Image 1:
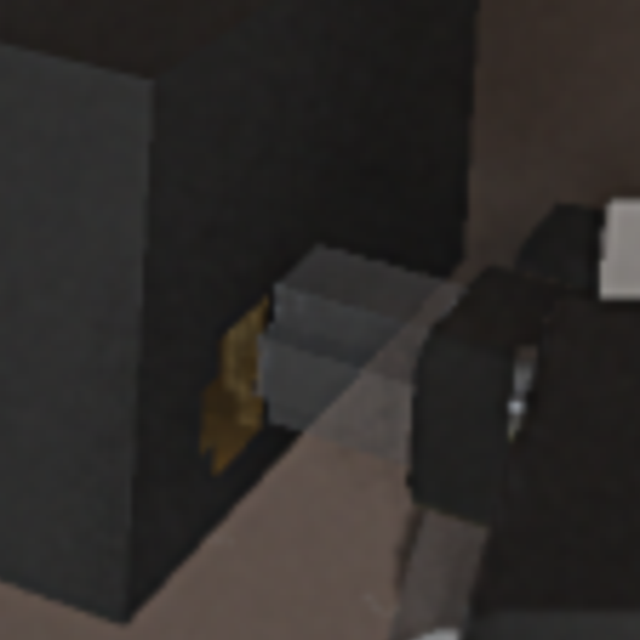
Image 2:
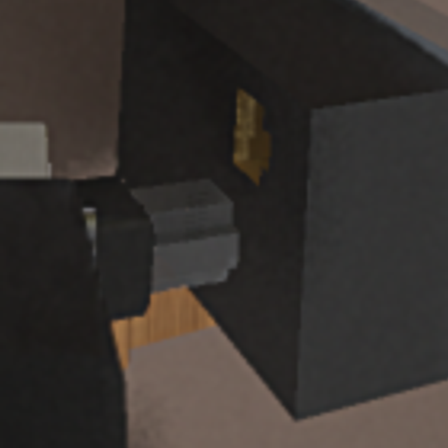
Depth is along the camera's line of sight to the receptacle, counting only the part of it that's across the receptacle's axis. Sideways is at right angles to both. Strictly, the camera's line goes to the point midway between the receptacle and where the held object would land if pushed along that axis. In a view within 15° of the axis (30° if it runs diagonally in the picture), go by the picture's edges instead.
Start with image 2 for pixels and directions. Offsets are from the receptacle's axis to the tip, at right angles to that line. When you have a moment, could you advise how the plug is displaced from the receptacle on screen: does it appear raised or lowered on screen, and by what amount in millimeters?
Lowered, 11.6 mm
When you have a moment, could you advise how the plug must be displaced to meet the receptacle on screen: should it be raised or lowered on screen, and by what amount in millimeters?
Raised, 11.6 mm
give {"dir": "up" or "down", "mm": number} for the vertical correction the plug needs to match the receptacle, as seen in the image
{"dir": "up", "mm": 11.6}
